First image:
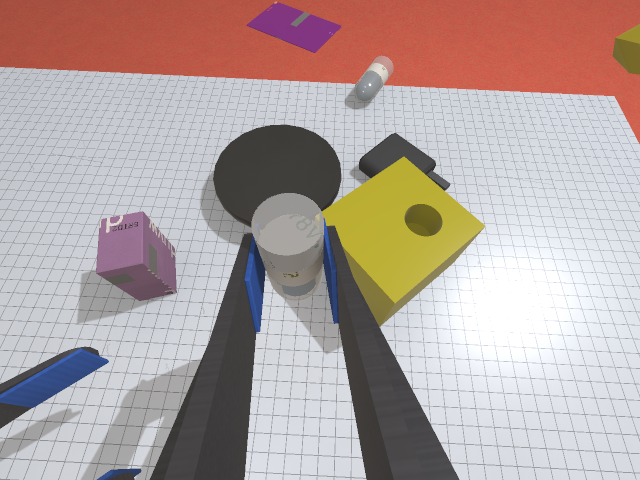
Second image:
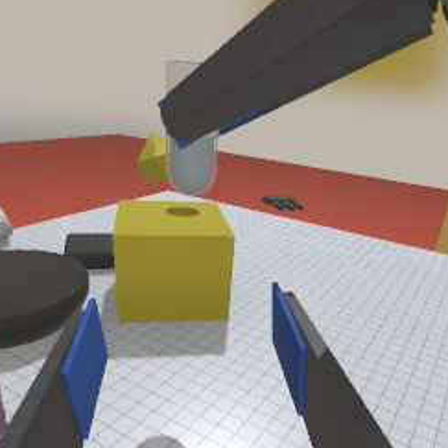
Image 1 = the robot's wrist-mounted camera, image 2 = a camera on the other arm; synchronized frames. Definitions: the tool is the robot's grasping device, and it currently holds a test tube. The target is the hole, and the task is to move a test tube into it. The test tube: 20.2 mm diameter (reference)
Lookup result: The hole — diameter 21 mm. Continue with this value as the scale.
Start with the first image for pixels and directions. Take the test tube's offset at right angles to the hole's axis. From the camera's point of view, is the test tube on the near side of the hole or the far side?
The near side.
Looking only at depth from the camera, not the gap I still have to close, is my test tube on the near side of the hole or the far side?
It's on the near side.
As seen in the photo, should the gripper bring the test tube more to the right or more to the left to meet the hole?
It should bring it more to the right.
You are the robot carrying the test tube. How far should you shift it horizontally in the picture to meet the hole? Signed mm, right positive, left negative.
+47 mm
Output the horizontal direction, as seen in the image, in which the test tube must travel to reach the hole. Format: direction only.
right
